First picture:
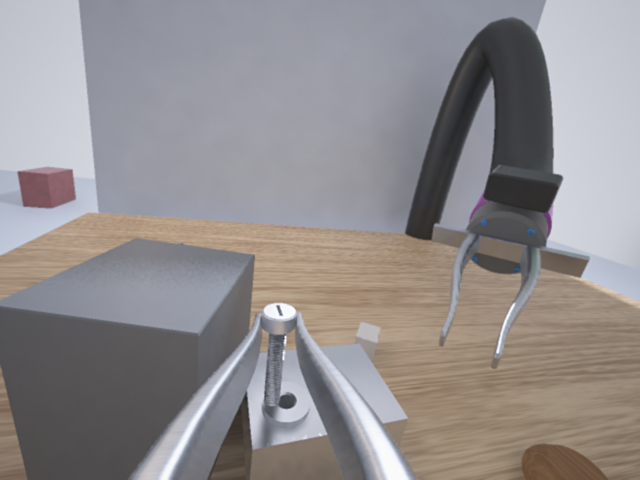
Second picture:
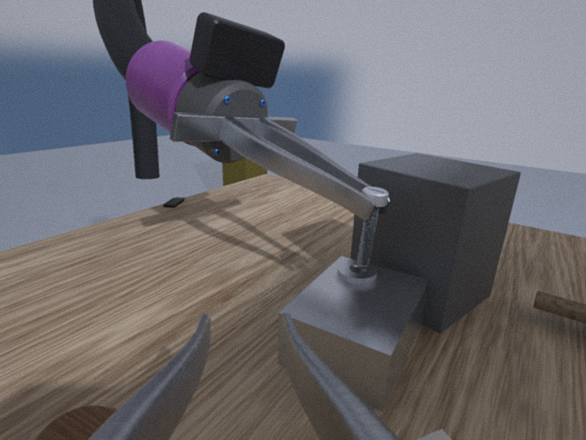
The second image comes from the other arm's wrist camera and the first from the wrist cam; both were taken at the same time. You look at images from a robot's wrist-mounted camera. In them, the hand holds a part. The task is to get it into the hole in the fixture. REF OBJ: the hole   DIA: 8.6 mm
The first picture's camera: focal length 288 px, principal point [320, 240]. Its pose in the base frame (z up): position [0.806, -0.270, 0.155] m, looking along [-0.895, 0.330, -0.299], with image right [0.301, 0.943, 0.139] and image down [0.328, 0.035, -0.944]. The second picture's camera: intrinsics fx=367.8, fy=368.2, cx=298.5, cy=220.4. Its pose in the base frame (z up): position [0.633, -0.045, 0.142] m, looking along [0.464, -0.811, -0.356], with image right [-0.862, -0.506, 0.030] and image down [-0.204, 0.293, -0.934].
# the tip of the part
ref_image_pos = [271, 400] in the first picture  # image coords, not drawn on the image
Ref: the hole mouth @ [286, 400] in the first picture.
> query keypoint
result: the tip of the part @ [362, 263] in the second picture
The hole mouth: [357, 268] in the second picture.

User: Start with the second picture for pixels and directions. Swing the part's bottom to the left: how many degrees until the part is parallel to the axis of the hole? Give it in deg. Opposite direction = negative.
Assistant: -4
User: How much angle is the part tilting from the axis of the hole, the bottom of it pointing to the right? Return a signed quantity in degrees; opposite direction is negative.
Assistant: -4
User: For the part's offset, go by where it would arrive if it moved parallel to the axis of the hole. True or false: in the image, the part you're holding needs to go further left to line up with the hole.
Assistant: True
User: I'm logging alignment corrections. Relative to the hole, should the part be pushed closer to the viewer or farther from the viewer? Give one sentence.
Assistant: It should be pushed closer to the viewer.
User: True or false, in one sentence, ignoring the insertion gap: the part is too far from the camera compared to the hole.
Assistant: True, it is too far from the camera.
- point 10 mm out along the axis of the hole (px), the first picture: [288, 384]
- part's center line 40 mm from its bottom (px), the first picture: [278, 326]
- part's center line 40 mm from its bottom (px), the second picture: [373, 203]
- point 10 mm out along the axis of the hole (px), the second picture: [358, 254]
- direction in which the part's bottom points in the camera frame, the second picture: [-0.09, 0.92, 0.38]
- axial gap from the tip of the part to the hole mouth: 0.6 mm
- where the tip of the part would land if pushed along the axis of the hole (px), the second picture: [362, 264]
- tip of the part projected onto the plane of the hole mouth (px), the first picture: [271, 401]
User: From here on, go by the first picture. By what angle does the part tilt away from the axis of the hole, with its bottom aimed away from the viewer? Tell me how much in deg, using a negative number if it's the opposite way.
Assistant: -3
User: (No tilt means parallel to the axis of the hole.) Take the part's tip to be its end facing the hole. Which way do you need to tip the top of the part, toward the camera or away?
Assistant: toward
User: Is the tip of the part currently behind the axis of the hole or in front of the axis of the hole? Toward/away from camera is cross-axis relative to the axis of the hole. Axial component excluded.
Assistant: in front
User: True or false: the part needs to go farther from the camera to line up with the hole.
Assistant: True
